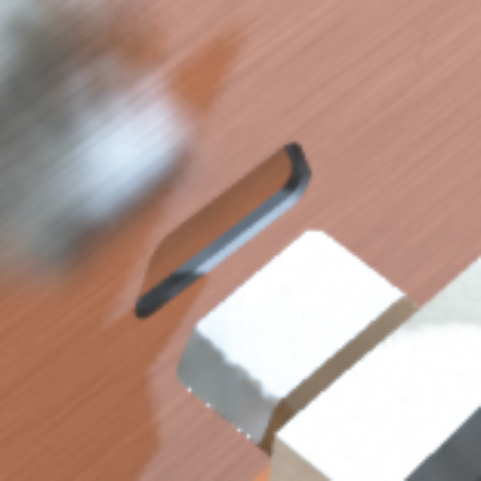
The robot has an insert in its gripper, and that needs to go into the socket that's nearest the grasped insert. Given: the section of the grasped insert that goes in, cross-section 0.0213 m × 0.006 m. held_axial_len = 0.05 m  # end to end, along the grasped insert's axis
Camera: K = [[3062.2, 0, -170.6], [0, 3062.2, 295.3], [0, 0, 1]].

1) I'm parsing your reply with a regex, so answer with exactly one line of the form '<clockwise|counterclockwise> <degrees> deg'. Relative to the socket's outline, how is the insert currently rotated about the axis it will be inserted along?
counterclockwise 4 deg
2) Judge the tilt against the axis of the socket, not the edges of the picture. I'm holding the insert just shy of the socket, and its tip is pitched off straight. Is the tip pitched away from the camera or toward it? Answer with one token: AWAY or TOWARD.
TOWARD
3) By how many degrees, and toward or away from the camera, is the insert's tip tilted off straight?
4 degrees, toward the camera.
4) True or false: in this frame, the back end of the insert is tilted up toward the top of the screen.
False
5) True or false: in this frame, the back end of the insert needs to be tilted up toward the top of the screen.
True
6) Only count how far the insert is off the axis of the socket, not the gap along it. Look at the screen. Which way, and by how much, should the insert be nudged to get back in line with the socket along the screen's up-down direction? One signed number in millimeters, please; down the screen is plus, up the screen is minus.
-4 mm
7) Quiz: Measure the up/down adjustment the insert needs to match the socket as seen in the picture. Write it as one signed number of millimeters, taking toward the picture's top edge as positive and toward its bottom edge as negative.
+4 mm
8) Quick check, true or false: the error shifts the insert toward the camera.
True
